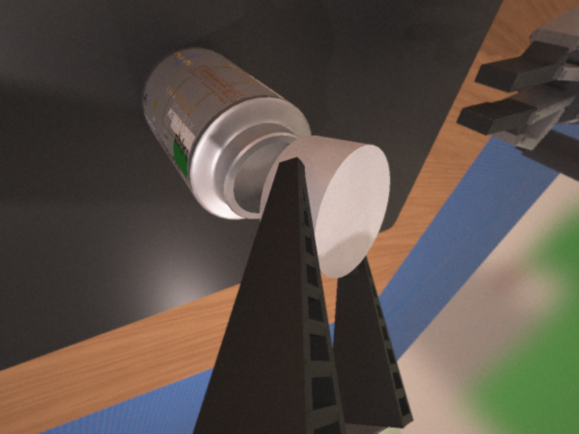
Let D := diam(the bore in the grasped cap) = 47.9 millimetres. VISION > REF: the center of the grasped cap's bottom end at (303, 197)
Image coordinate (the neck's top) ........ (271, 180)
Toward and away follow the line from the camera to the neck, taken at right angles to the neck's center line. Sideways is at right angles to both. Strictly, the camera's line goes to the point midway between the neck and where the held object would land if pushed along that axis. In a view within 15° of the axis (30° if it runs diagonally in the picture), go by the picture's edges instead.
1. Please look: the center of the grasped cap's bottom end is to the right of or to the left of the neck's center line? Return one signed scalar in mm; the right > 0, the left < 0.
4.9
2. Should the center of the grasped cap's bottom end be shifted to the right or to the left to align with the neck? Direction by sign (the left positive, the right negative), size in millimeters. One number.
4.9
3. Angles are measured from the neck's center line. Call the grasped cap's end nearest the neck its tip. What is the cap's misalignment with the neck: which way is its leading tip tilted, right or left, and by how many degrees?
Left, 21 degrees
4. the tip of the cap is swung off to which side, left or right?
left
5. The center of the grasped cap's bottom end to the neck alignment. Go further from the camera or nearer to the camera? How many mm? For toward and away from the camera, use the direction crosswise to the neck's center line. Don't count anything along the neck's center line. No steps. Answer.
further, 0.4 mm
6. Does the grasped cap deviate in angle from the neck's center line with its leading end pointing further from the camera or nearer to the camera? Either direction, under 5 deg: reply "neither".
neither
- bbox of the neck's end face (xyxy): [226, 135, 310, 218]
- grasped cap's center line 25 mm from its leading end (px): (355, 213)
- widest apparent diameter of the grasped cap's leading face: 122 px
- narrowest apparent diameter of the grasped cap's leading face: 73 px
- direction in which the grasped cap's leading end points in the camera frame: [-0.74, -0.29, 0.61]
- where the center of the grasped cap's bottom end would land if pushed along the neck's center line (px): (278, 172)
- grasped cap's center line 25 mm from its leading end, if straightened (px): (341, 234)
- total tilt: 21 deg
